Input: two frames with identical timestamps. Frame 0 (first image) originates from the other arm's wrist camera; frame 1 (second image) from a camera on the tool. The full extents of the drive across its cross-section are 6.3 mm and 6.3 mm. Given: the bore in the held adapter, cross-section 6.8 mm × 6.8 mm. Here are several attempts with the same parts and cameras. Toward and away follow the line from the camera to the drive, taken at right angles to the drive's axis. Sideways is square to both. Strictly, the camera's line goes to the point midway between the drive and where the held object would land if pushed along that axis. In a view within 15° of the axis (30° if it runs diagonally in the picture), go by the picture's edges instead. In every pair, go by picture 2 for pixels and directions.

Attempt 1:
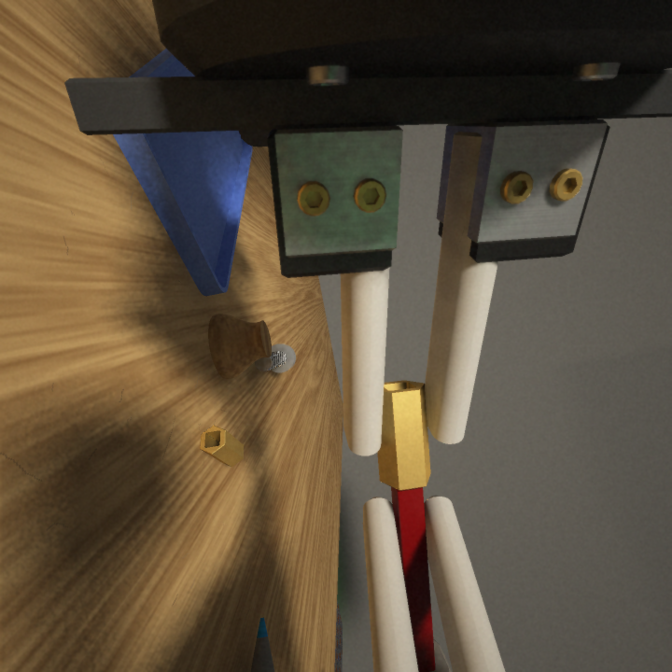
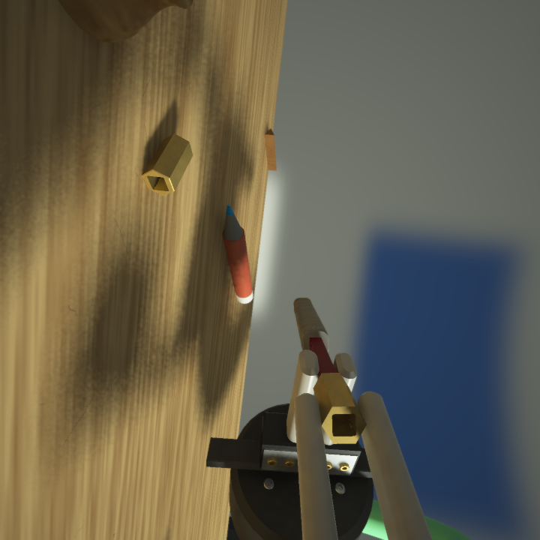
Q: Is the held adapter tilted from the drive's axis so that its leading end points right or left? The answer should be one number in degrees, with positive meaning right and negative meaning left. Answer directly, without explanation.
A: 0
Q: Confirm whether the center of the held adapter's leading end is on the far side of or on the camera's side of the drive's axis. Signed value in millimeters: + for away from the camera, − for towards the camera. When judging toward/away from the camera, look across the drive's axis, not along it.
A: 0.0
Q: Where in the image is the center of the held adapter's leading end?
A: (330, 387)

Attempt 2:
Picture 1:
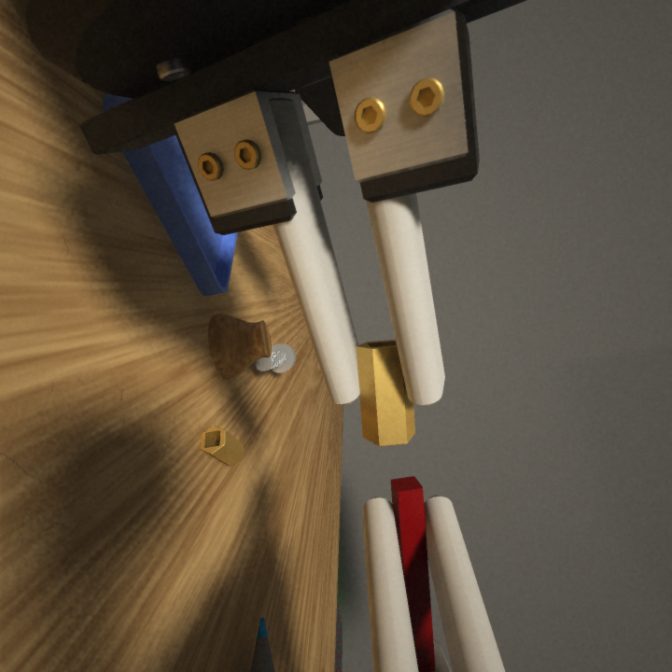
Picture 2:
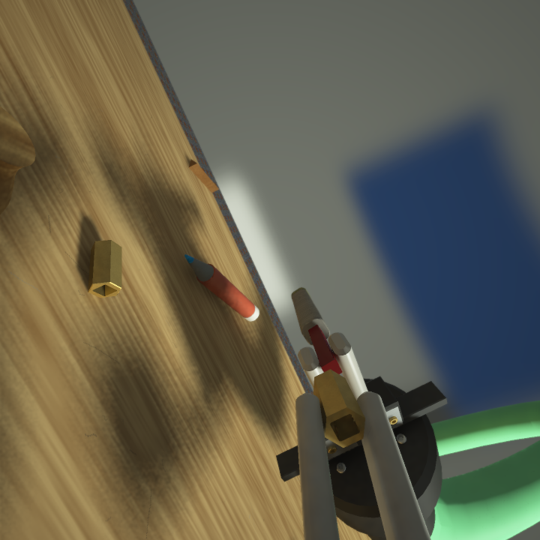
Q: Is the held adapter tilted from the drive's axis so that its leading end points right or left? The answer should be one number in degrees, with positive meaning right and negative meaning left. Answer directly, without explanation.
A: 0
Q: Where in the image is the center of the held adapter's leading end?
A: (328, 385)

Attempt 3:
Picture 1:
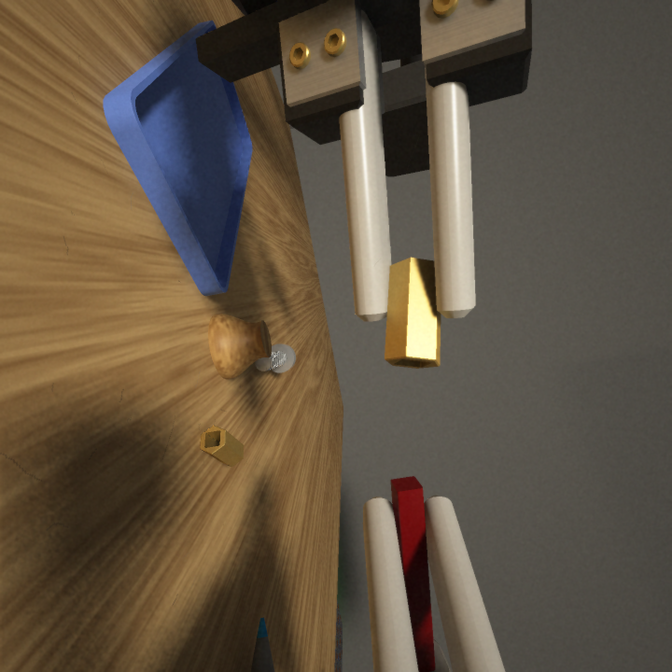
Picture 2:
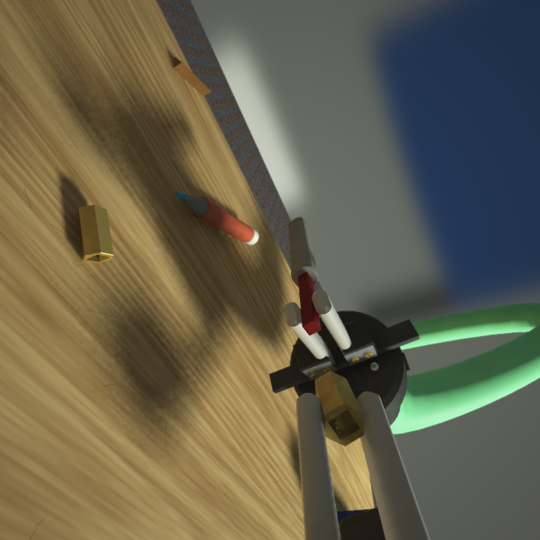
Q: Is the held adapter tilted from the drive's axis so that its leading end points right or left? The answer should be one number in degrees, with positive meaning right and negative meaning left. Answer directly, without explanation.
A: -4
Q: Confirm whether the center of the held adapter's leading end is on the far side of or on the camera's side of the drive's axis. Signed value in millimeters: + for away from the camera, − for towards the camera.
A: 3.9
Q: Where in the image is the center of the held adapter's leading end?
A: (330, 387)

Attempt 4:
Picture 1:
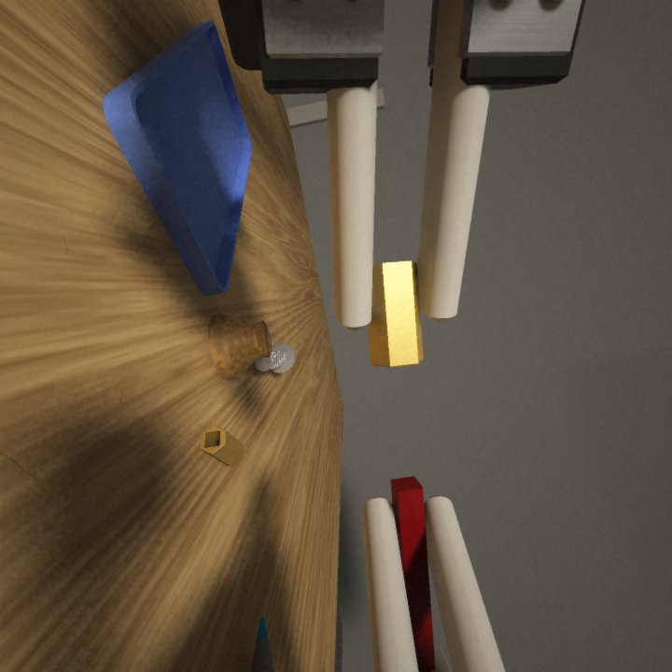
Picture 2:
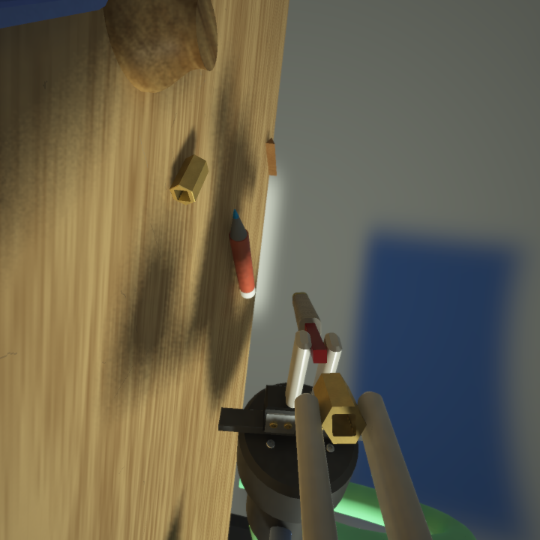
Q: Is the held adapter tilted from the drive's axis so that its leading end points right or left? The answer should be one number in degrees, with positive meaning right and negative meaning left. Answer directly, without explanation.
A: 0
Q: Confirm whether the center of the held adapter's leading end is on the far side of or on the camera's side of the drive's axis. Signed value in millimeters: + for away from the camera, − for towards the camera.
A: 0.0
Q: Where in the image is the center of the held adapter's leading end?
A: (330, 387)

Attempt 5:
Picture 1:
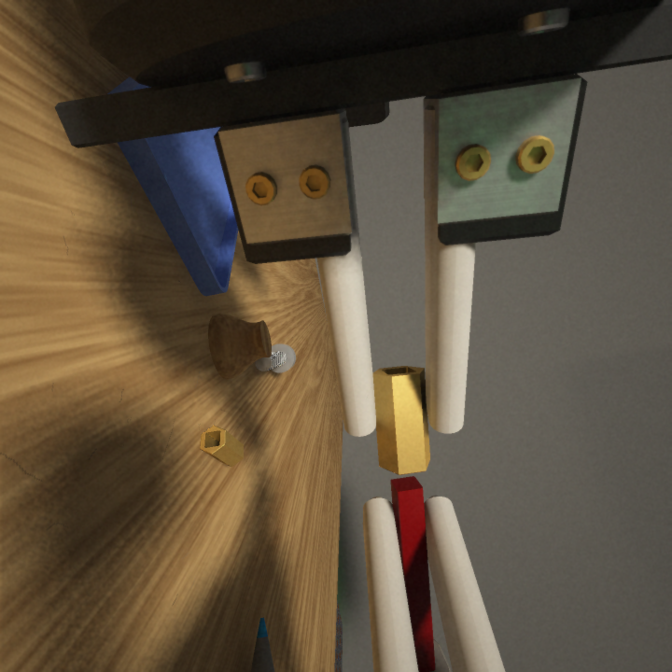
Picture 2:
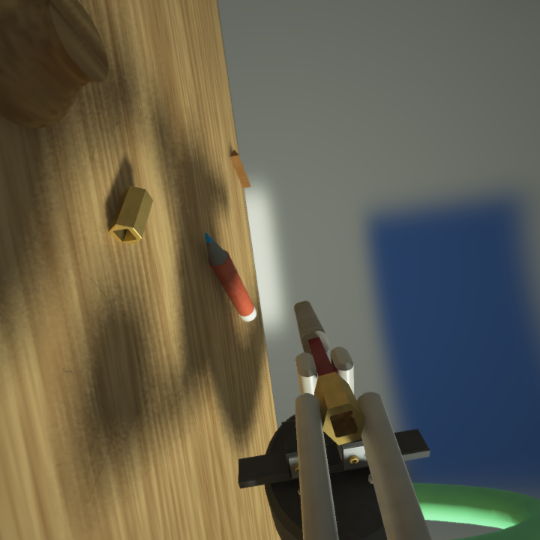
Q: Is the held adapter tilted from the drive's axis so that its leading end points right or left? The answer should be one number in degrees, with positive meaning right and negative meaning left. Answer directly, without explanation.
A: 0
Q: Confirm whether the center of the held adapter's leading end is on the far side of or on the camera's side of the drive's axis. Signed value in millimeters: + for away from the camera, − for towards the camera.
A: 0.1
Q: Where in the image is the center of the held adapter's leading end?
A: (331, 388)
